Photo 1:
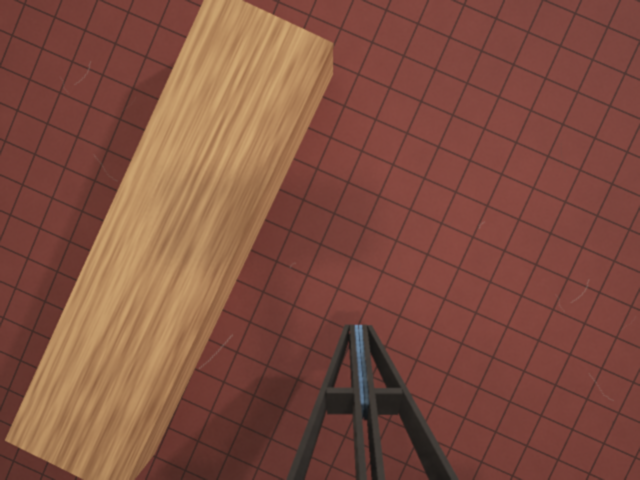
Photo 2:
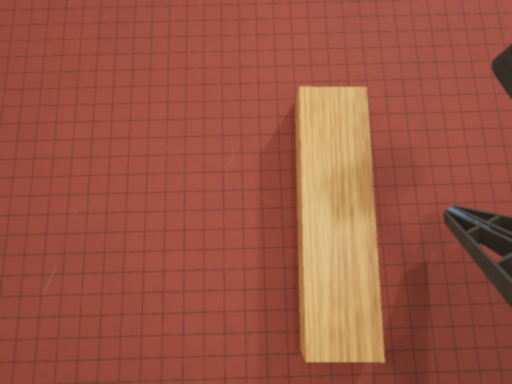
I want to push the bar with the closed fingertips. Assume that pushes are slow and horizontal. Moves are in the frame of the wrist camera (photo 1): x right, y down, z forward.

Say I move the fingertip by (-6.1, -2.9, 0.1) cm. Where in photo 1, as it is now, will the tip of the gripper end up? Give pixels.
(167, 244)

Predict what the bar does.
It slides along with almost no turn.
